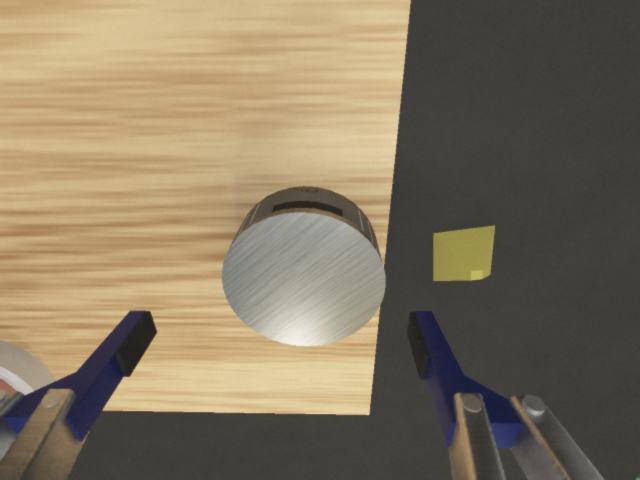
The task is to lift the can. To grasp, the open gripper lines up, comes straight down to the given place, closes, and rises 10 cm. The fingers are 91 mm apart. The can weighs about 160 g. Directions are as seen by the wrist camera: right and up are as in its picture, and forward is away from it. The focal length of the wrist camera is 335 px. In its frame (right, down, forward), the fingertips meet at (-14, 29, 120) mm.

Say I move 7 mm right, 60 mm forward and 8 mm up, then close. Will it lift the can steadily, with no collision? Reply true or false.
true

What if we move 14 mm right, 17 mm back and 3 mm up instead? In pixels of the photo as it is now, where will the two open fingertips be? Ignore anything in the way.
(171, 324) and (468, 325)

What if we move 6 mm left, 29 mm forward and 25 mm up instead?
(172, 250) and (376, 249)

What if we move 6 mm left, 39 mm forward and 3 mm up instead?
(183, 294) and (374, 295)

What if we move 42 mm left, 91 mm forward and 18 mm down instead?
(159, 315) and (303, 316)

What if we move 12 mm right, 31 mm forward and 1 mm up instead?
(215, 301) and (416, 302)

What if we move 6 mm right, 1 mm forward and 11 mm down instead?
(173, 349) and (425, 351)

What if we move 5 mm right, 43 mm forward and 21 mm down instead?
(207, 342) and (394, 343)

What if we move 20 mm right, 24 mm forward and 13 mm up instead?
(228, 278) and (440, 278)
